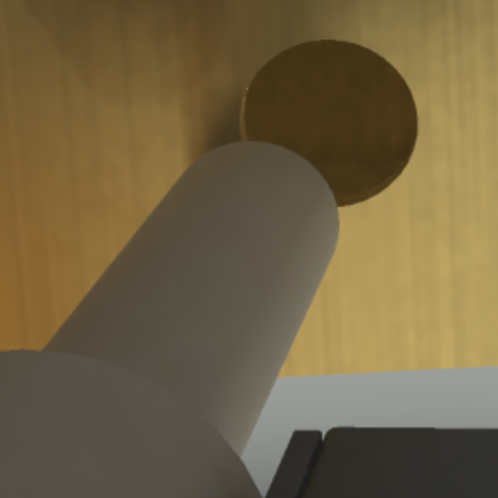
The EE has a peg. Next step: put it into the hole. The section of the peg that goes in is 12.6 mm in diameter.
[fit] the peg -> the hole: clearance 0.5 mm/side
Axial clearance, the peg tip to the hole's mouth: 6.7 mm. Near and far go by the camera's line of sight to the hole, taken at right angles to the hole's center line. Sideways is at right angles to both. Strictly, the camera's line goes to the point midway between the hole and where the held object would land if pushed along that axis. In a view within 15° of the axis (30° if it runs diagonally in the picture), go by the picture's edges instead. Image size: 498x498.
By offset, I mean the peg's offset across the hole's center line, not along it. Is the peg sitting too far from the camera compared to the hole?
Yes
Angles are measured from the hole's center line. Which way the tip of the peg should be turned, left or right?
It should be turned to the left.
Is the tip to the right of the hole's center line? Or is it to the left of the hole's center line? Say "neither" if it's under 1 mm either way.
Left
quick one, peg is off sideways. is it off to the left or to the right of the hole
to the left
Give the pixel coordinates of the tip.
(253, 223)
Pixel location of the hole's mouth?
(329, 124)
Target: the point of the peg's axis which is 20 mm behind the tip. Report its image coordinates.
(188, 329)
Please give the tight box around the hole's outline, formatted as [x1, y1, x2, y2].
[239, 40, 417, 207]
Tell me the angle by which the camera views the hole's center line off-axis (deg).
18
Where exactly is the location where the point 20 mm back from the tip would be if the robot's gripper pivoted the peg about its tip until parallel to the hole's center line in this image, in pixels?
(209, 338)
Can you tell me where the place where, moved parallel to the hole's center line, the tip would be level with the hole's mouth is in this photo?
(265, 192)
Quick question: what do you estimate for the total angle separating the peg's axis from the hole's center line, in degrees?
4
